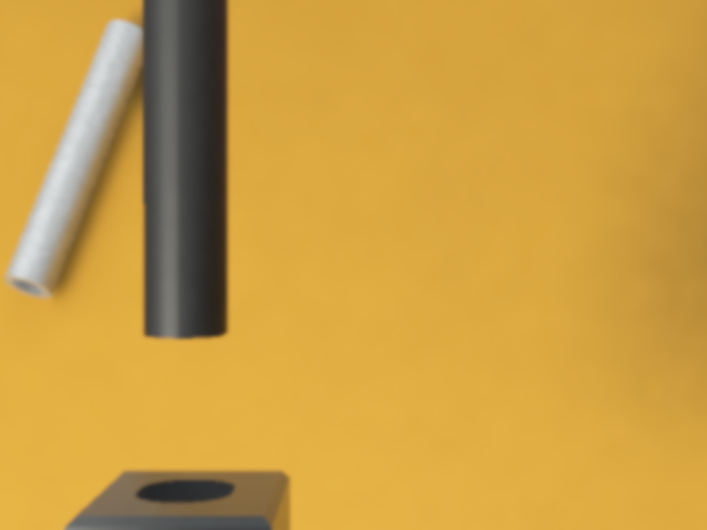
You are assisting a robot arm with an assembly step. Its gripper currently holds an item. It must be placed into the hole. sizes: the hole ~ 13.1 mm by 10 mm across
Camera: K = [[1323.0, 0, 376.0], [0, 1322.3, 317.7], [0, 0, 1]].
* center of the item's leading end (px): [186, 333]
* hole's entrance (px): [186, 490]
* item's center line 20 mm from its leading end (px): [185, 144]
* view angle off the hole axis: 79°
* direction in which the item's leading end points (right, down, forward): [-0.01, 1.00, 0.08]
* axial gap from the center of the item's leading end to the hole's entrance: 16.5 mm
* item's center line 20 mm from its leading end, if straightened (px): [184, 144]
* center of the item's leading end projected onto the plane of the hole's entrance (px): [187, 487]
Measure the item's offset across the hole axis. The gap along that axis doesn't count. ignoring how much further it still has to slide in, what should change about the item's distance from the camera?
make it closer
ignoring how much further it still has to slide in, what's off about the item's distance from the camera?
it's too far
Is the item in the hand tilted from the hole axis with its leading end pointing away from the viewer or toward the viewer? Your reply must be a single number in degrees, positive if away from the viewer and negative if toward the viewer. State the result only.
1
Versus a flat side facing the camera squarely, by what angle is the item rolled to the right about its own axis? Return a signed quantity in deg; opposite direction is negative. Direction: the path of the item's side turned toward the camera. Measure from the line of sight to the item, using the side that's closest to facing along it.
-8
